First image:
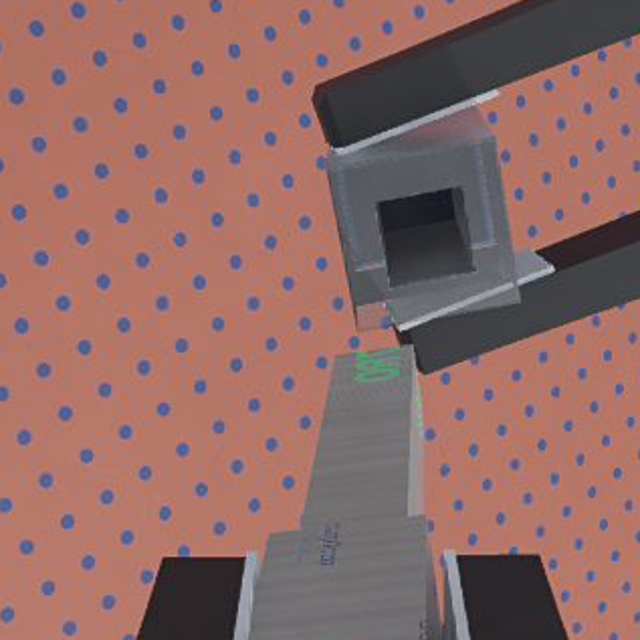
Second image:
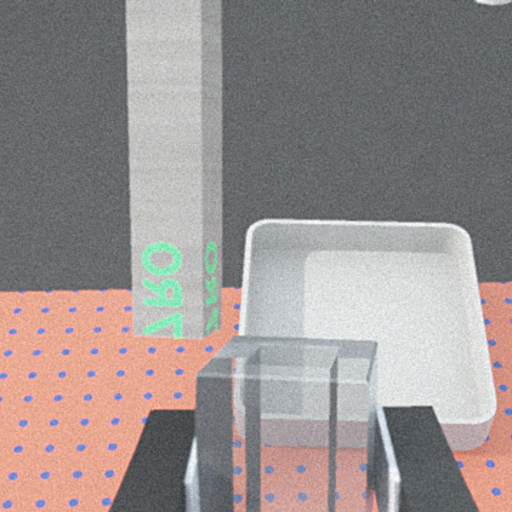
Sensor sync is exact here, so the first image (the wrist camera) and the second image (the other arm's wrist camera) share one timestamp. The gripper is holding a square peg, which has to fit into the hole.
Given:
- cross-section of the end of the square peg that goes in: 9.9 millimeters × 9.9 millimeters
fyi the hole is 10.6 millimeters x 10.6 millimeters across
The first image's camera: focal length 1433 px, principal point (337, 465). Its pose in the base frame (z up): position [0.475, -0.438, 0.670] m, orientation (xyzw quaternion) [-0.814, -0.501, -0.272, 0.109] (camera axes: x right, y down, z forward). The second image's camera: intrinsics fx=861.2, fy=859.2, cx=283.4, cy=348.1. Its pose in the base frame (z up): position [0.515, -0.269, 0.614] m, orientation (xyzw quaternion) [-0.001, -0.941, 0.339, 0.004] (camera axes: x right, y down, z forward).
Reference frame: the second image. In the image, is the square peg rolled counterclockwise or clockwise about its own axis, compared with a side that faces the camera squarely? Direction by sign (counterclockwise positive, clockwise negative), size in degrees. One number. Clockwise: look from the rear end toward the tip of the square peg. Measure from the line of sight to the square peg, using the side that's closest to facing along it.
-18
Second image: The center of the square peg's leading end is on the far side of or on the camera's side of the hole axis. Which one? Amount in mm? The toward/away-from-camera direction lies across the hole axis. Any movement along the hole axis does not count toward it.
12 mm to the far side
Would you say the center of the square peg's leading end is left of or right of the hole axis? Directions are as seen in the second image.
Left
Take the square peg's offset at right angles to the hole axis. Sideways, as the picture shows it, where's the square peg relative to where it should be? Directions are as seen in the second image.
Too far left
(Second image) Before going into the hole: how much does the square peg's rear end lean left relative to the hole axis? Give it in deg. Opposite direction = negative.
-1
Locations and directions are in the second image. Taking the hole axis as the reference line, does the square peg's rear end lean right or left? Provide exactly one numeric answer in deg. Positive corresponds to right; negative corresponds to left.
1
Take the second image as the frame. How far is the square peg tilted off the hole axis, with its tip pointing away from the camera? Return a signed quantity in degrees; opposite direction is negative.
-3
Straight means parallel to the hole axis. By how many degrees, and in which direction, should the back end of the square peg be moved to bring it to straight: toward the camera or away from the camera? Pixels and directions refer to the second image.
3°, toward the camera
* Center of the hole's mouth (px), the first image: (425, 237)
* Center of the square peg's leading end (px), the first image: (379, 386)
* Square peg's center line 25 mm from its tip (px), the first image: (372, 458)
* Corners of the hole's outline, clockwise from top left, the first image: (374, 202), (461, 186), (474, 271), (390, 287)
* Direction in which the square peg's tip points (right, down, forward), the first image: [0.06, -0.37, 0.93]
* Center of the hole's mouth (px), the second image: (293, 355)
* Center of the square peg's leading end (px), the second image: (179, 331)
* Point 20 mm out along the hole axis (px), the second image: (294, 197)
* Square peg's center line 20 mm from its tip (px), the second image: (177, 187)
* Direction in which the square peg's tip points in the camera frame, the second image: [-0.01, 0.98, 0.19]
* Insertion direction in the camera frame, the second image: [0.00, 0.97, 0.24]
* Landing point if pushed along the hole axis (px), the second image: (179, 334)
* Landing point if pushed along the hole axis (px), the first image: (379, 385)
